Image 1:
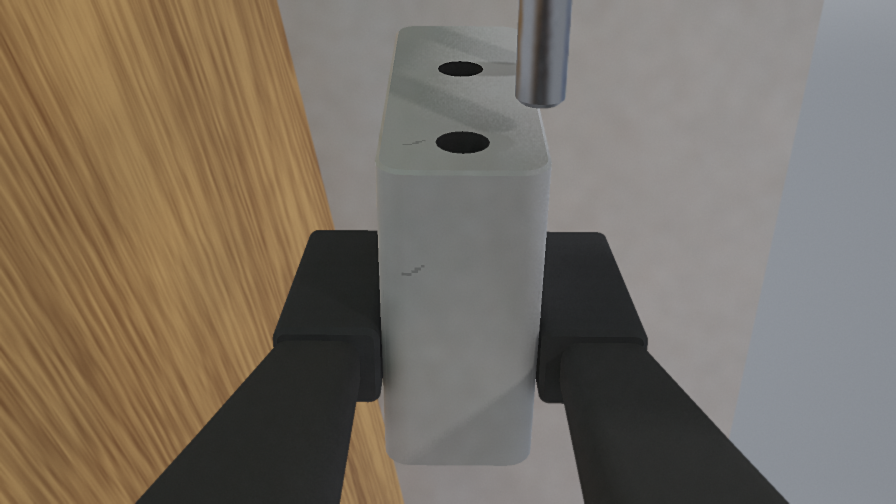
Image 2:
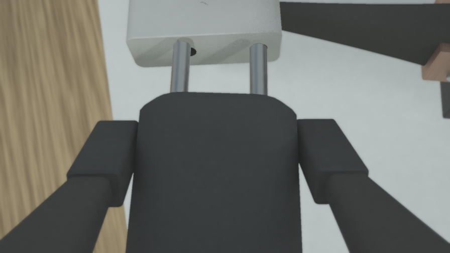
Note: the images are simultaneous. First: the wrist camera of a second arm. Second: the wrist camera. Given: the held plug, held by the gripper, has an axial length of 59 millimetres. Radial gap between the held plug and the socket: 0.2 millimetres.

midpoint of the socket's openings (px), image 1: (461, 102)
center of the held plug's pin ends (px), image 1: (539, 68)
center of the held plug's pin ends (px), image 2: (220, 45)
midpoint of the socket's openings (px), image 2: (222, 50)
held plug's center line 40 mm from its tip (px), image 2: (215, 203)
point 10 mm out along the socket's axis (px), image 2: (223, 83)
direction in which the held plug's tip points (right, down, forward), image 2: [0.02, -0.92, 0.38]
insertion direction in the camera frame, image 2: [-0.02, -0.92, 0.39]
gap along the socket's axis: 3.3 mm
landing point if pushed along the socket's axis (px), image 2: (220, 34)
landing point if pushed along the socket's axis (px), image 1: (537, 101)
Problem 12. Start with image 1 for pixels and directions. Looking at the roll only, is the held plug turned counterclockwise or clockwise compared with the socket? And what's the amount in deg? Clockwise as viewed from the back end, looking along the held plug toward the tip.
clockwise, 4°
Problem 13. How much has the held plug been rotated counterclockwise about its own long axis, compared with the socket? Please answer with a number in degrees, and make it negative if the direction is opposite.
-4
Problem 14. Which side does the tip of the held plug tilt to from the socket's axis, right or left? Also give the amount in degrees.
0°
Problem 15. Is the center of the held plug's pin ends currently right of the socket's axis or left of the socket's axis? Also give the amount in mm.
right, 7.4 mm
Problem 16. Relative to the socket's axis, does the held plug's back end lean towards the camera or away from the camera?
away
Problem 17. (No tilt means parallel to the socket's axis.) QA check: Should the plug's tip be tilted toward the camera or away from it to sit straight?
The tip should be tilted 2° away from the camera.
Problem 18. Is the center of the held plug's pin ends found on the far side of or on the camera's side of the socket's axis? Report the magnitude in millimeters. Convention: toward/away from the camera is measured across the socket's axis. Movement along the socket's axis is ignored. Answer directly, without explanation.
far side, 0.7 mm
